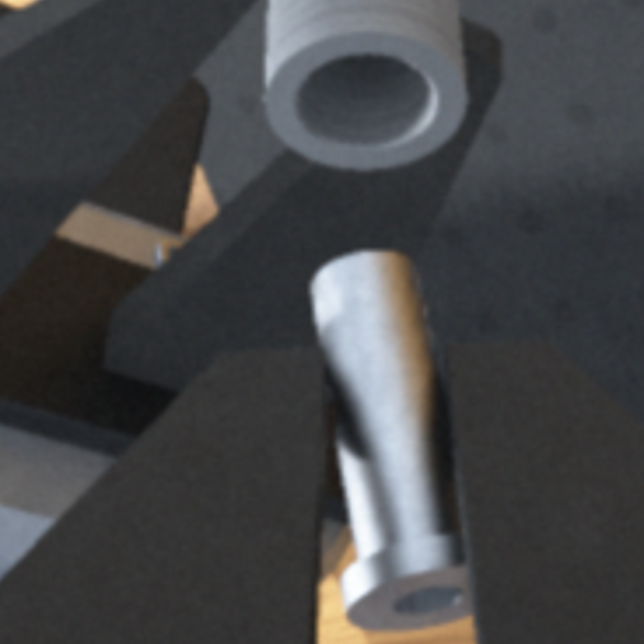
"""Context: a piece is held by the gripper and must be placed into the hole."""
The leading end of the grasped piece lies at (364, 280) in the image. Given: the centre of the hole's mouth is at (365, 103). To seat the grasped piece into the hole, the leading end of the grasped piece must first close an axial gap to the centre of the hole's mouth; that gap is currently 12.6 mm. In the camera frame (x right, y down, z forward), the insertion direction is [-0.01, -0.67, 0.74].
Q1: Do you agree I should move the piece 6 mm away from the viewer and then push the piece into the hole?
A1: Not yet. That move goes the wrong way. Tilt the piece's back end 8.7° to the left and 5.6° toward the viewer, pivoting on its tip. Move the piece 6 mm toward the viewer. Then guide it straight in.
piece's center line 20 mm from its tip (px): (416, 541)
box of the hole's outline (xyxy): [298, 56, 433, 148]
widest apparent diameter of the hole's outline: 135 px
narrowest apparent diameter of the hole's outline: 92 px
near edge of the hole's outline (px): (364, 56)
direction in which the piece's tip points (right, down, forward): [-0.17, -0.72, 0.67]
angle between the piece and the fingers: 37.1°
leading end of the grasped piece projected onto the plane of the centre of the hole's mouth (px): (361, 153)
